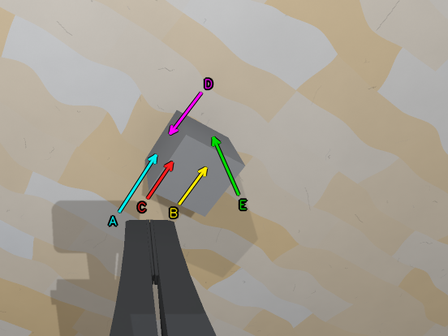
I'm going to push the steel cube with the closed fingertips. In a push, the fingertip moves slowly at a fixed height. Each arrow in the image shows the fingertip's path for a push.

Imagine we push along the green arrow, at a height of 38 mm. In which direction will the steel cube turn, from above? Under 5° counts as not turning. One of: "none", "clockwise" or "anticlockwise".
anticlockwise
